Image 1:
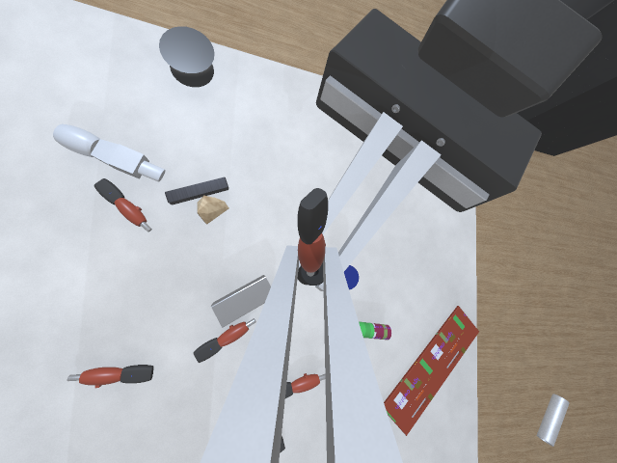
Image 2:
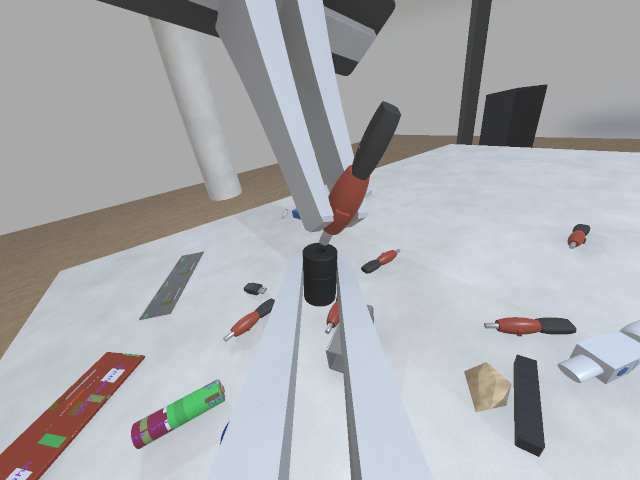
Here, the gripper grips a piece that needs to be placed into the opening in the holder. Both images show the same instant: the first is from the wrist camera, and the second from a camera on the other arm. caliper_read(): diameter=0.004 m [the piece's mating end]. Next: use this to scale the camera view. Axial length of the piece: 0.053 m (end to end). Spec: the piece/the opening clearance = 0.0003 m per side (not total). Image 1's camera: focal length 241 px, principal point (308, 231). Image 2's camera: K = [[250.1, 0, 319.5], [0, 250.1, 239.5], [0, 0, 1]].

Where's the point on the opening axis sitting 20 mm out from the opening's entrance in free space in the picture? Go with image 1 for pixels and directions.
(322, 269)
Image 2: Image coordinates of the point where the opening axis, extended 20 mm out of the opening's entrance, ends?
(320, 203)
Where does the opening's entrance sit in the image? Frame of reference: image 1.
(314, 271)
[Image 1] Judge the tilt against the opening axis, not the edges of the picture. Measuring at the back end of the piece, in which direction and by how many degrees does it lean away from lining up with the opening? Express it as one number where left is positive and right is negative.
+7.0°
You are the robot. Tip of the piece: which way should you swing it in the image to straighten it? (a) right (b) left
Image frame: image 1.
b
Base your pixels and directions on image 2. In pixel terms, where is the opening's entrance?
(320, 250)
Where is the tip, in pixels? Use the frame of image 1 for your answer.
(310, 272)
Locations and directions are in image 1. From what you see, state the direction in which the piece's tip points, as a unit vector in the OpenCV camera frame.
[-0.01, 0.58, 0.82]
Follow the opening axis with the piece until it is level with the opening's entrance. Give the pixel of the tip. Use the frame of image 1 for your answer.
(309, 272)
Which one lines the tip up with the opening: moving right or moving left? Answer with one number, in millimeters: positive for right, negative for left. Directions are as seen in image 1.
2.4
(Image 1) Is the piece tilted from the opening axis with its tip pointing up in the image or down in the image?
down
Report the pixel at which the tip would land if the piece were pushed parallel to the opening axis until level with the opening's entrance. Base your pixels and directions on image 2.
(323, 248)
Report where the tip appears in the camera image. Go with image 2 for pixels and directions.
(323, 241)
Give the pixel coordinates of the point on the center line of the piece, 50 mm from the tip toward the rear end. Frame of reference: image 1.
(313, 205)
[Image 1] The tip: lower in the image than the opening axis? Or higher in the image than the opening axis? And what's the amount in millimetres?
lower, 0.8 mm
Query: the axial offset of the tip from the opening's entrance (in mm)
2.9 mm
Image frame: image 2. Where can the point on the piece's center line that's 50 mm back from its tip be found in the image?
(385, 119)
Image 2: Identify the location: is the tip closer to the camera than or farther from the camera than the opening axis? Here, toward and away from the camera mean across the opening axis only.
farther
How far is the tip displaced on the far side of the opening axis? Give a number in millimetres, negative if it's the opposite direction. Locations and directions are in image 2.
2.1
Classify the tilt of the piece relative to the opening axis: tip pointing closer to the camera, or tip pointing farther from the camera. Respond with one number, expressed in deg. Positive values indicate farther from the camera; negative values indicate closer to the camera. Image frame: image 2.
14.9
